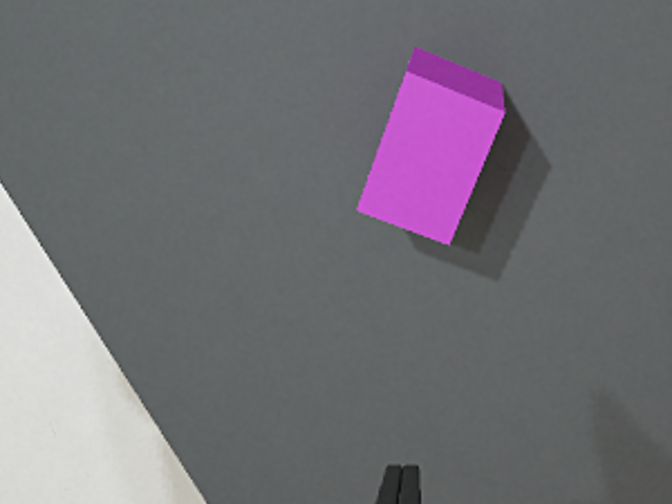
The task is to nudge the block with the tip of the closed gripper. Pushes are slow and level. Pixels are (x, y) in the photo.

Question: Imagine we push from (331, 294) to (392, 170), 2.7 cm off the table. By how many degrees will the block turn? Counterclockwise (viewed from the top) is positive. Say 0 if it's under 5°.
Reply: -20
